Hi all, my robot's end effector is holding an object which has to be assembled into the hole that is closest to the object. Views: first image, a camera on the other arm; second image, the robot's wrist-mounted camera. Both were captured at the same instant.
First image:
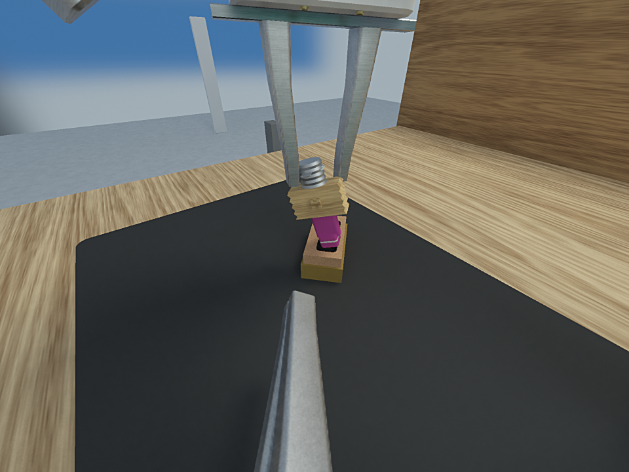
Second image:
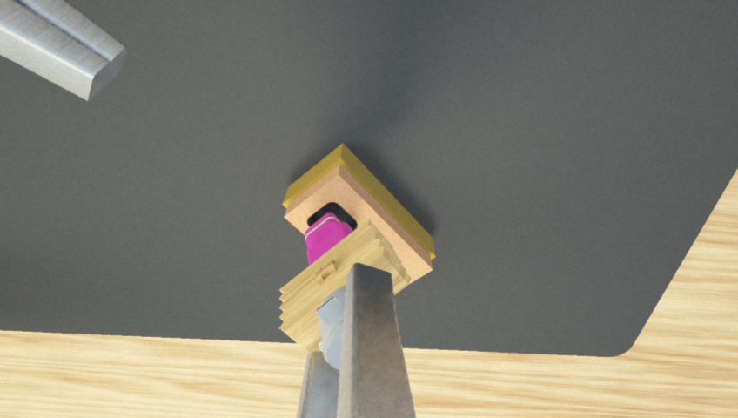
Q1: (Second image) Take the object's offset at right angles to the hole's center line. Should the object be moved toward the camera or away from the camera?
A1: toward the camera
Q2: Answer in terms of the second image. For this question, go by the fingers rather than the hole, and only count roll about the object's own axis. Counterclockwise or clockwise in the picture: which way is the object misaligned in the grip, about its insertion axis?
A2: clockwise
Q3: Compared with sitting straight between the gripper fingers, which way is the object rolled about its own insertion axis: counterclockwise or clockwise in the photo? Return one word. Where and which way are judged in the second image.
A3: clockwise
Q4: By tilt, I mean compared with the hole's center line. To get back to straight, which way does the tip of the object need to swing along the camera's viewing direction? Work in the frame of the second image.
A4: Toward the camera
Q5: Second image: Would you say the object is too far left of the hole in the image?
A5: Yes
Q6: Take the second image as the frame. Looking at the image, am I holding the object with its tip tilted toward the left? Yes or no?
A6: Yes
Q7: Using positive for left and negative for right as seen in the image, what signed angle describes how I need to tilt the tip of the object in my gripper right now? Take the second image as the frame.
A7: -10.5°
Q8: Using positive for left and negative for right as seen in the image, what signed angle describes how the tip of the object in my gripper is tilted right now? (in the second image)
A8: 10.5°
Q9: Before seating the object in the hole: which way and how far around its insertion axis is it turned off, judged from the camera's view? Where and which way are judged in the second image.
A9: clockwise 4.3°
